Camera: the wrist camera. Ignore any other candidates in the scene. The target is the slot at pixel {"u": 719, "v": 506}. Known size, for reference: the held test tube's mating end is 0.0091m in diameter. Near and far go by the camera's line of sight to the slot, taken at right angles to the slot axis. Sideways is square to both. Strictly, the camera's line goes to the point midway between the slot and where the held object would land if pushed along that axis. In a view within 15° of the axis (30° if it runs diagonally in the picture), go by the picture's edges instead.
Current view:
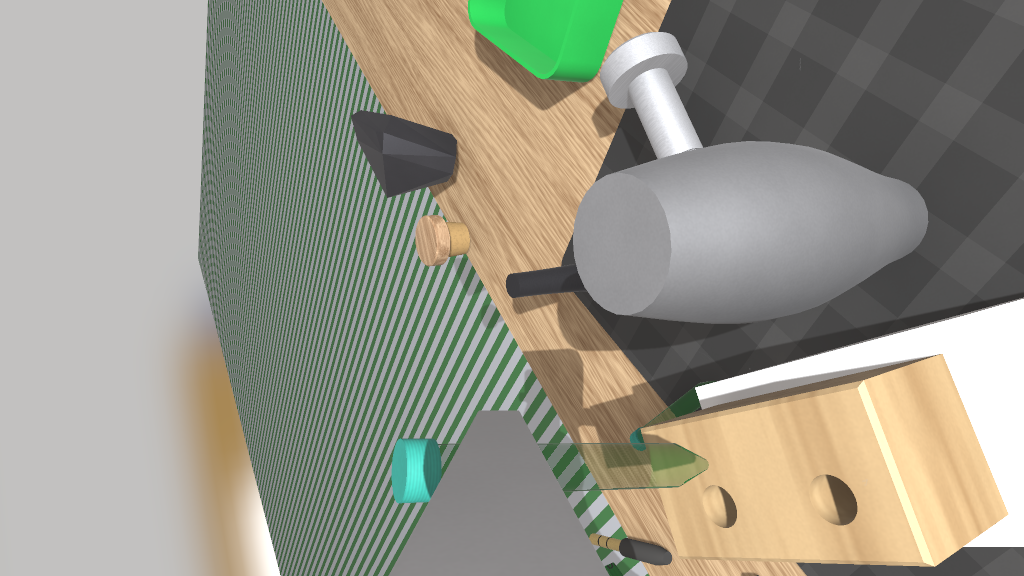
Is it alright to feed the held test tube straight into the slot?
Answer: Not yet. Swing the held test tube's tail end 15 deg down in the image and 3 deg closer to the camera, pivoting on its tip. Move the held test tube 0.9 cm down in the image and 0.9 cm farther from the camera. Then guide it straight in.
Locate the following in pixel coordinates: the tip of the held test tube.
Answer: [705, 464]
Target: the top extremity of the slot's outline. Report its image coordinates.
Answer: [709, 485]
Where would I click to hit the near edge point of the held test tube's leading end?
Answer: [708, 462]
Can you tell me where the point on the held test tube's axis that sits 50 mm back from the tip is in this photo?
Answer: [488, 468]
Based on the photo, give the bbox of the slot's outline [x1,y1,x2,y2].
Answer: [702, 485, 737, 527]
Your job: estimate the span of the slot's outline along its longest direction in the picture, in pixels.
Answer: 46 px
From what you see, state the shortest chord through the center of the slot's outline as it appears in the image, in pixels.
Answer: 30 px
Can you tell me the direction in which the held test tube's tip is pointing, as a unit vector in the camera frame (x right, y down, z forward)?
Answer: [0.92, 0.09, 0.39]
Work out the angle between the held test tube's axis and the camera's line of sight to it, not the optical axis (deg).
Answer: 50 deg
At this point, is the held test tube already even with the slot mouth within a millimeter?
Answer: No
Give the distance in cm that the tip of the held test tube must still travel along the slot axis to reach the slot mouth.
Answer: 0.7 cm
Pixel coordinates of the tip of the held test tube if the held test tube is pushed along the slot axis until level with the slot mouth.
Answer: [727, 455]
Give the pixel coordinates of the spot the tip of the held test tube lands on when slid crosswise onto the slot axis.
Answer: [697, 516]
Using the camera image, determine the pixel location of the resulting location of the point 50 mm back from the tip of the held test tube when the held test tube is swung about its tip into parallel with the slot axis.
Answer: [511, 537]
